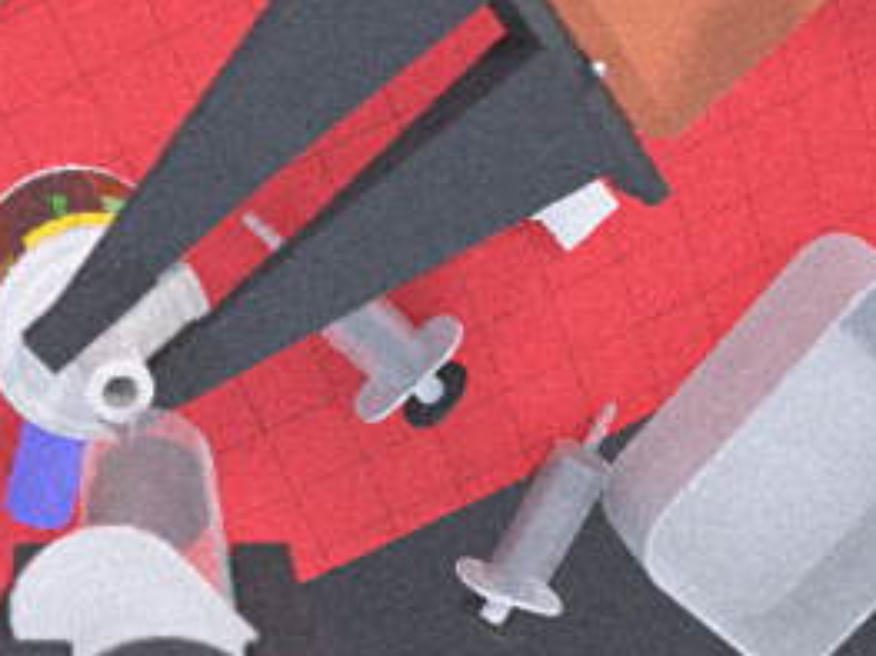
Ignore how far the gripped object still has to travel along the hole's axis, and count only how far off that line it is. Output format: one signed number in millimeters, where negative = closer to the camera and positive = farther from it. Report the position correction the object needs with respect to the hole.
-5.6
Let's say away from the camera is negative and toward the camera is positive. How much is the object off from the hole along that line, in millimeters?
-5.6 mm
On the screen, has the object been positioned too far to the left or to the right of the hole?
It has been positioned too far to the right.
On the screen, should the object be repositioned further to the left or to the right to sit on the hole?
It should be repositioned further to the left.
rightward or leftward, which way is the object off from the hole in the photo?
rightward
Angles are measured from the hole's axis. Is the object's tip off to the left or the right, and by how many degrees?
The right, 7.4°
